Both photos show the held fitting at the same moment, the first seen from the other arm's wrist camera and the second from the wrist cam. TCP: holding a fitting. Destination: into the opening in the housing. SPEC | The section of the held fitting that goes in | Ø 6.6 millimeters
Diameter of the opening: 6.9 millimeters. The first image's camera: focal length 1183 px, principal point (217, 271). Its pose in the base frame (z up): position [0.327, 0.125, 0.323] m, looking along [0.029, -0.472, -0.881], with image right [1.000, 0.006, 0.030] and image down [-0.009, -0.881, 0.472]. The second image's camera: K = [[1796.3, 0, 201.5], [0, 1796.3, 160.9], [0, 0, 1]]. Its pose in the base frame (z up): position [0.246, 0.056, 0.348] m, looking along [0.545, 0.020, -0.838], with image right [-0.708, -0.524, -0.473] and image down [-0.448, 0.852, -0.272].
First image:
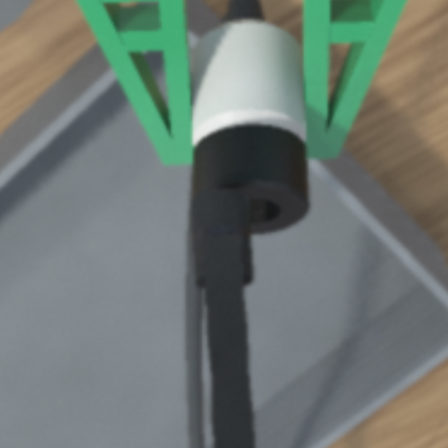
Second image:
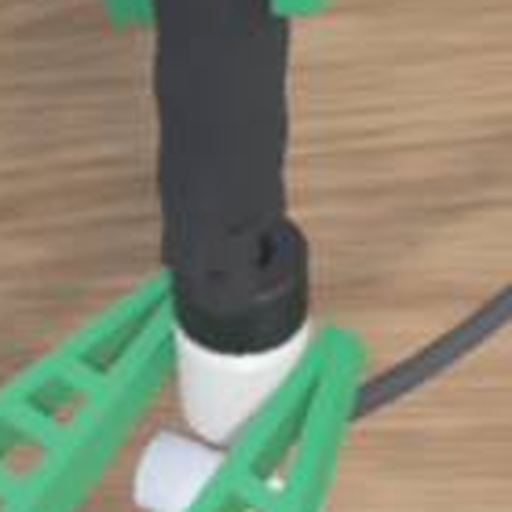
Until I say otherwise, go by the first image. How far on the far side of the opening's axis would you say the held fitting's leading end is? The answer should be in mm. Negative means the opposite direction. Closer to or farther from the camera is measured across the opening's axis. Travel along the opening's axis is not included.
-6.2
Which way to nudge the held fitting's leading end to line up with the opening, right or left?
right
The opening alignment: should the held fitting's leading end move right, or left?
right
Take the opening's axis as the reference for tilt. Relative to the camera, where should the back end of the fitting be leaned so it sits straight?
Toward the camera
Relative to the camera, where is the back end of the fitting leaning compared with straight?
Away from the camera
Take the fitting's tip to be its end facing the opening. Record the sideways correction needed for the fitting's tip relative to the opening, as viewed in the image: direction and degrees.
Right, 2.1°
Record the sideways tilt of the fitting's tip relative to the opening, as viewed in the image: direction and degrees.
Left, 2.1°
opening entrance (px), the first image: (251, 211)
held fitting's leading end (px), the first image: (219, 198)
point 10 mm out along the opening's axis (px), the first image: (254, 289)
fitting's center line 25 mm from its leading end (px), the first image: (233, 414)
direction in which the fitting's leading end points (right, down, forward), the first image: [-0.06, -0.95, 0.32]
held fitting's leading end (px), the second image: (224, 294)
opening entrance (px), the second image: (238, 250)
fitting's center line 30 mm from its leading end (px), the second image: (222, 27)
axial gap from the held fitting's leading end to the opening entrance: 1.2 mm
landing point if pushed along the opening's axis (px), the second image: (225, 303)
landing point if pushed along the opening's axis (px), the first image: (219, 188)
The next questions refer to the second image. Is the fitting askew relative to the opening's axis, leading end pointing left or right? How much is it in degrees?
left, 2.2°
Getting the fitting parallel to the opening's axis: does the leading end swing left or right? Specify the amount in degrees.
right, 2.2°
